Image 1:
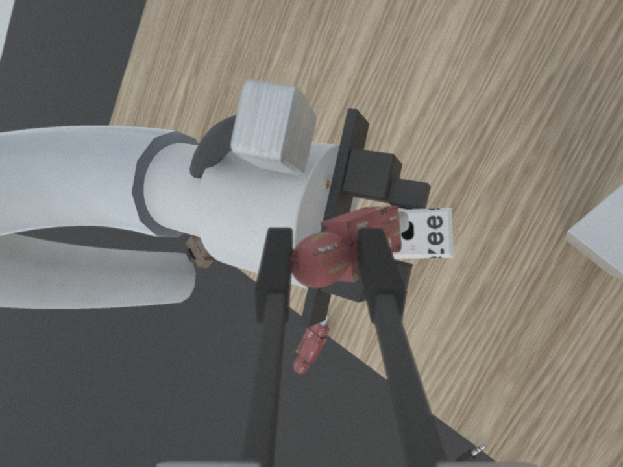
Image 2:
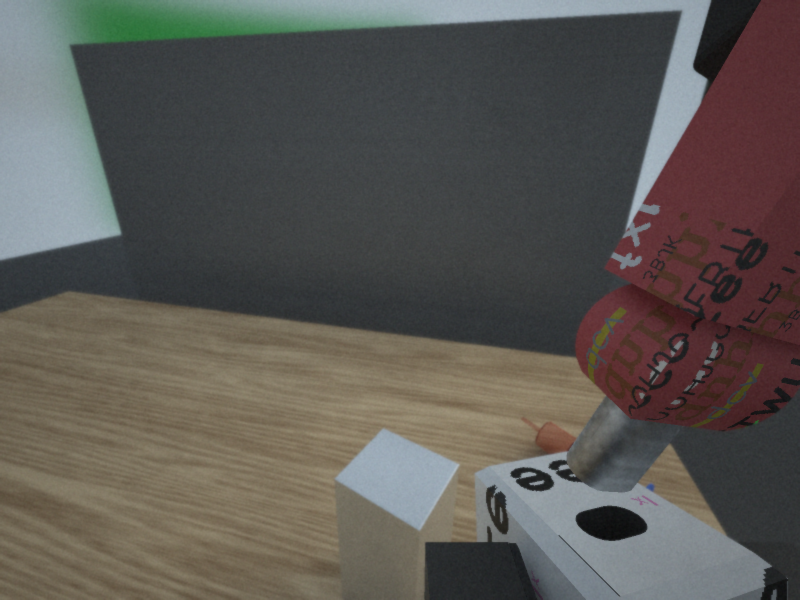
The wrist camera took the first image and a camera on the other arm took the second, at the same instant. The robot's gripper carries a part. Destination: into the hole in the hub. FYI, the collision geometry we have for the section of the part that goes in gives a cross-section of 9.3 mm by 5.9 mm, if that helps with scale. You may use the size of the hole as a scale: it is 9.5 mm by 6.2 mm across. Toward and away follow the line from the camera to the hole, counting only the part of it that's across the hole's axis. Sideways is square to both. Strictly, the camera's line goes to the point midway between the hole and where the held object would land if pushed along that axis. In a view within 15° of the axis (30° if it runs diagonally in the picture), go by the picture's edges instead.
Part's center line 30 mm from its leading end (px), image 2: (756, 258)
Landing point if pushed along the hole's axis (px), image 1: (403, 222)
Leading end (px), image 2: (597, 472)
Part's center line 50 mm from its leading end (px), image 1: (345, 247)
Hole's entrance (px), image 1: (407, 230)

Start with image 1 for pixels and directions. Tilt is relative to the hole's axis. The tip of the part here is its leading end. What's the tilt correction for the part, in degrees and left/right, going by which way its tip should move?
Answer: 23° left

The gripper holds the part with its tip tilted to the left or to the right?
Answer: The tip is tilted to the right.

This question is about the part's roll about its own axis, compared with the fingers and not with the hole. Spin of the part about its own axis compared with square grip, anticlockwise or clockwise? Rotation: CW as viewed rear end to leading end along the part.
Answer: Anticlockwise

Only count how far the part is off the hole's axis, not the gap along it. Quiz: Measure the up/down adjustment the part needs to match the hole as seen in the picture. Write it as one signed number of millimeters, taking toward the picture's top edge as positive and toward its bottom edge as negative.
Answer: -3.8 mm

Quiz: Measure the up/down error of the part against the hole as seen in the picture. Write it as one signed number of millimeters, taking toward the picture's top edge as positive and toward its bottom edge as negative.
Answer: +3.8 mm

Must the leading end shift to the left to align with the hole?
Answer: No
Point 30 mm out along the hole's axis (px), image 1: (408, 225)
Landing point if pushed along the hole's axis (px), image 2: (598, 537)
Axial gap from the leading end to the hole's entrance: 8.8 mm
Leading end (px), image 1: (402, 221)

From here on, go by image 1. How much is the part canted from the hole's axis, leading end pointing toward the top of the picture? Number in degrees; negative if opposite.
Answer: +15

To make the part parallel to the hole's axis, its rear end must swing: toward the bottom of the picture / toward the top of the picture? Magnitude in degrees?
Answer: Up, 15°

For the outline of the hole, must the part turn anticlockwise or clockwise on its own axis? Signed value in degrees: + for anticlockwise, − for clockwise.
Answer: 0
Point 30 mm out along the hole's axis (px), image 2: (607, 305)
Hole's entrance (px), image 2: (610, 522)
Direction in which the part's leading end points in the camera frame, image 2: [-0.31, 0.87, 0.37]
